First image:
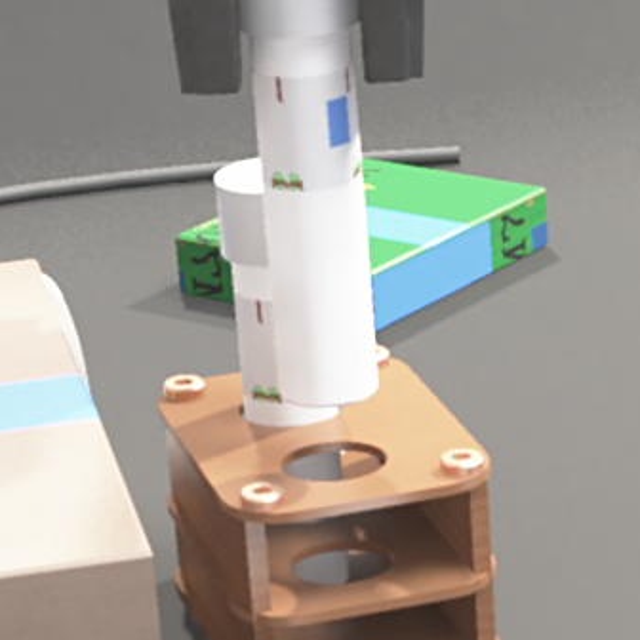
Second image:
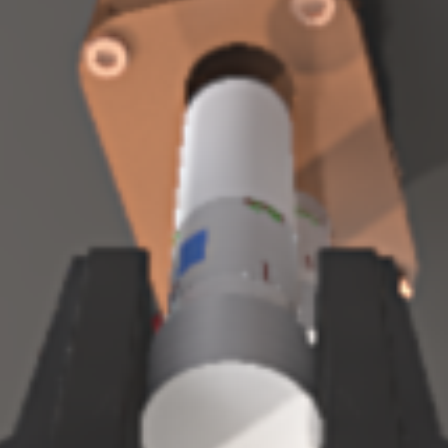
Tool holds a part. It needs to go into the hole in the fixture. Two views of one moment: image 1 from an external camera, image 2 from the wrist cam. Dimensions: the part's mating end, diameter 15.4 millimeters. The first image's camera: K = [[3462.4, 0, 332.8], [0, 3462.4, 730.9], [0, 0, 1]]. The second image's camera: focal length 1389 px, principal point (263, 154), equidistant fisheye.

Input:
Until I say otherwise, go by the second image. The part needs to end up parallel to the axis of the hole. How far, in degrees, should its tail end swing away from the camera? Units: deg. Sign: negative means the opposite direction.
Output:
0
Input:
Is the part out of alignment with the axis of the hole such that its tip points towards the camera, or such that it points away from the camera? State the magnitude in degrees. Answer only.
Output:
0°
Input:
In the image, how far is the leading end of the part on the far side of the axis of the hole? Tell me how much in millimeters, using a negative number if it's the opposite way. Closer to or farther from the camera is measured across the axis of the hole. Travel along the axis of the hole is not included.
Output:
-0.5
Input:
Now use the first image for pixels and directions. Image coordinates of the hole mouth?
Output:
(333, 461)
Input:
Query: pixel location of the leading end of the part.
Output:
(328, 393)
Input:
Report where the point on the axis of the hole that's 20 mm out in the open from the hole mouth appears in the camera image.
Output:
(324, 343)
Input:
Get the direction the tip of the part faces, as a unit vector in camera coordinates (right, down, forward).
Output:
[0.07, 0.90, 0.44]
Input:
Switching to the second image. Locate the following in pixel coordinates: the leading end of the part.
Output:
(237, 124)
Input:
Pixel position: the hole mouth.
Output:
(239, 93)
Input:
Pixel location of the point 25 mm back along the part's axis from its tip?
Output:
(236, 208)
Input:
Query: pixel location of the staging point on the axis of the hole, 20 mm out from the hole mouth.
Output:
(237, 152)
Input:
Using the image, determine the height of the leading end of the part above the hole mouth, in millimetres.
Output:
11.8
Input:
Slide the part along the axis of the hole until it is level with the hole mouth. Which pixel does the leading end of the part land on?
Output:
(239, 90)
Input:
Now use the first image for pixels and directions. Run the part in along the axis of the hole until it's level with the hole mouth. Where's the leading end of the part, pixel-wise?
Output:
(334, 462)
